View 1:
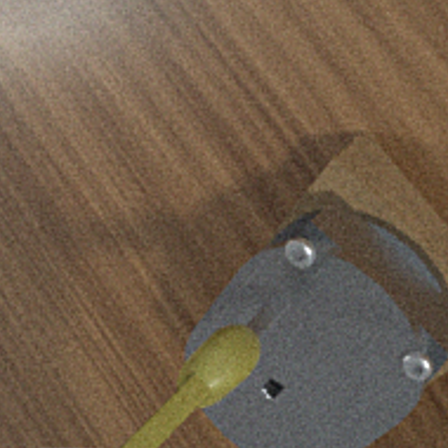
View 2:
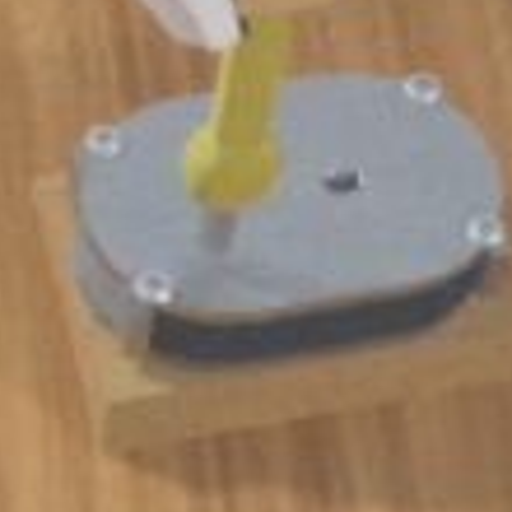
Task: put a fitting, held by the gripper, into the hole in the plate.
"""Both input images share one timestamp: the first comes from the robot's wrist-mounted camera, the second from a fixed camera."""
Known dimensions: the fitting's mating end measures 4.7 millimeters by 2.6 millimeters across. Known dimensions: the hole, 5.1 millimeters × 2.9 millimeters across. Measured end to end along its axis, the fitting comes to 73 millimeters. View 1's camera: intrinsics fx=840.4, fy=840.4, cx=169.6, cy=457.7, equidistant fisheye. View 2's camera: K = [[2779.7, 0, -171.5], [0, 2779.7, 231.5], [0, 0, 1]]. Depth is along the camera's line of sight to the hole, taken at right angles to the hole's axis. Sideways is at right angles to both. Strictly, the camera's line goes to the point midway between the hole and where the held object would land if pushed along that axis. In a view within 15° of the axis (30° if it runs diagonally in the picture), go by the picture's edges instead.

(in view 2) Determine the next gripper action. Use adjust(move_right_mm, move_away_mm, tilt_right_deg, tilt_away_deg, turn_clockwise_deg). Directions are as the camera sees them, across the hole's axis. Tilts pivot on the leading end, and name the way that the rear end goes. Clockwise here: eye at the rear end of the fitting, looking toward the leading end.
adjust(13.5, 16.6, 0, 0, -3)
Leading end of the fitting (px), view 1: (282, 301)
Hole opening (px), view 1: (272, 388)
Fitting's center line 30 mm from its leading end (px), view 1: (163, 421)
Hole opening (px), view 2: (342, 183)
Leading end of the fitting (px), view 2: (215, 250)
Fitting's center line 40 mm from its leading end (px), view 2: (257, 37)
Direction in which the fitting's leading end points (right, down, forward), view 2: [-0.01, 0.60, 0.80]
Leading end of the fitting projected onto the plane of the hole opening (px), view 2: (213, 261)
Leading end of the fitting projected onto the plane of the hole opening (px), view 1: (289, 294)
